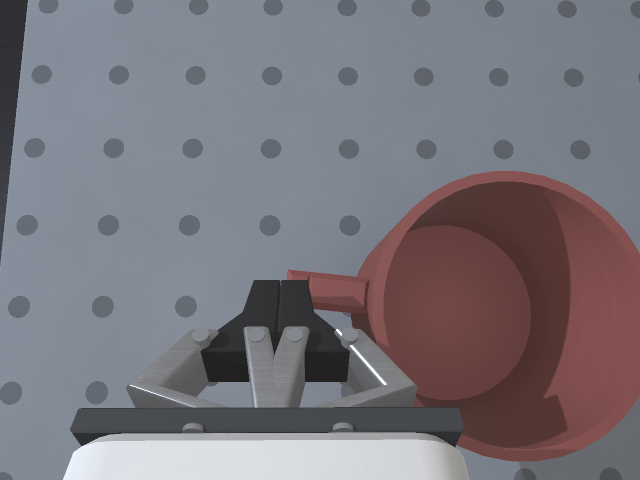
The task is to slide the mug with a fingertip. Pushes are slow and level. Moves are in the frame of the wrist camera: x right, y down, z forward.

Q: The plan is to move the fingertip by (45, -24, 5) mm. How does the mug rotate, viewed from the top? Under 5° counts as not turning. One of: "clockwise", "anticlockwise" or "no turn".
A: clockwise

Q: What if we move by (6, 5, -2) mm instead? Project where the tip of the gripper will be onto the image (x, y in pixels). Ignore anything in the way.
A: (298, 313)

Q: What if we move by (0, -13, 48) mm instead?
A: (291, 252)

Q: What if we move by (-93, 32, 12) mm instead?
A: (18, 383)

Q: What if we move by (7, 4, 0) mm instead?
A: (303, 308)
